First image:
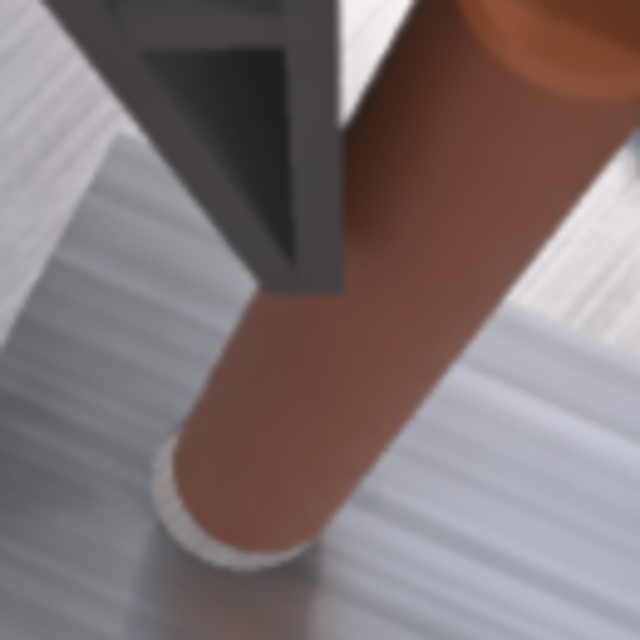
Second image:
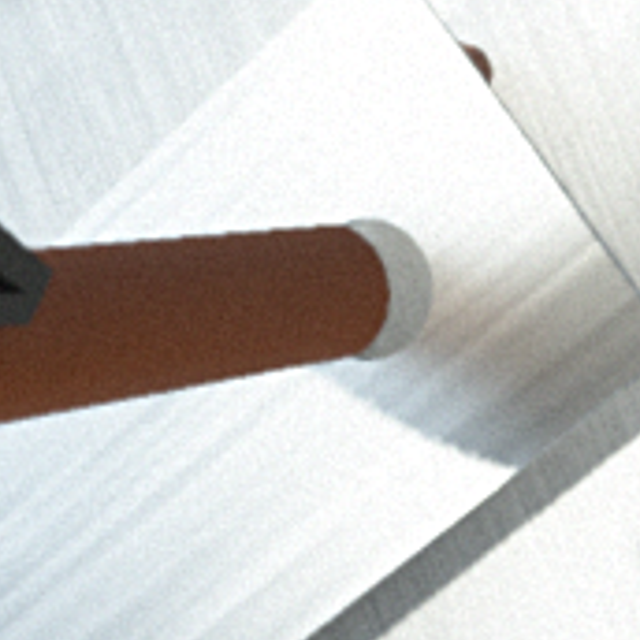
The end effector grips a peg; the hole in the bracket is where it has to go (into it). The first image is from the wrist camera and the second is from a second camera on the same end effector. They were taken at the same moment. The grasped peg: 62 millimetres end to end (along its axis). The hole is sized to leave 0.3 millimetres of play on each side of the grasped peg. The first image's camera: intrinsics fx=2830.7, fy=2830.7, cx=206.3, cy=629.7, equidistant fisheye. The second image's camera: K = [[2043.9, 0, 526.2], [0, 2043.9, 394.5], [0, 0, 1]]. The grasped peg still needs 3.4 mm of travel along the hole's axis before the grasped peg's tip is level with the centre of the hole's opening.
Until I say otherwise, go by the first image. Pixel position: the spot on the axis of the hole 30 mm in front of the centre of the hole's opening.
(285, 246)
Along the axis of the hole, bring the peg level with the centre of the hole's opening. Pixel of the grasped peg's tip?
(253, 494)
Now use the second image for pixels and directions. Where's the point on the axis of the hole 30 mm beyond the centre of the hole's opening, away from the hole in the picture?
(153, 292)
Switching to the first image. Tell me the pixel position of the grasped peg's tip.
(257, 471)
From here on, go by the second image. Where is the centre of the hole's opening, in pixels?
(367, 289)
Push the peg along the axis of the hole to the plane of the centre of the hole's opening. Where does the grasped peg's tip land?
(356, 290)
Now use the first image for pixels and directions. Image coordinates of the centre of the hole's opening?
(244, 481)
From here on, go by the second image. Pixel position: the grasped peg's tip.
(335, 291)
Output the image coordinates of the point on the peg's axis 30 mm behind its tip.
(55, 329)
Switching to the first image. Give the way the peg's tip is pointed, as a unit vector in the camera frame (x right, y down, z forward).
[-0.17, 0.24, 0.96]
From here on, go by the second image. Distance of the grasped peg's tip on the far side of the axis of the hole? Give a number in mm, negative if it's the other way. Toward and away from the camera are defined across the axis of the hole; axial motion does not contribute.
1
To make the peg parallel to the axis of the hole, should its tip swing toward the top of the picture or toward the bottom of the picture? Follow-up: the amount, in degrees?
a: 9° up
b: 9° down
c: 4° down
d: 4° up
c
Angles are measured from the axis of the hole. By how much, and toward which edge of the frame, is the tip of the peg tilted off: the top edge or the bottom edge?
4° toward the top edge
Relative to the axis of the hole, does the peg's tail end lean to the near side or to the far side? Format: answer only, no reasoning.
Far side
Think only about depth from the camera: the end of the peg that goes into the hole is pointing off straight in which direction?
Toward the camera
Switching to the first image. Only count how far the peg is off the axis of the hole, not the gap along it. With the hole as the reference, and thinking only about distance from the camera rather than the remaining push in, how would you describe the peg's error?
Closer to the camera than the target
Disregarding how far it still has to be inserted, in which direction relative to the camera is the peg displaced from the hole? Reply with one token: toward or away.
toward
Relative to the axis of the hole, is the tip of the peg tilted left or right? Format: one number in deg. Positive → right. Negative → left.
-8
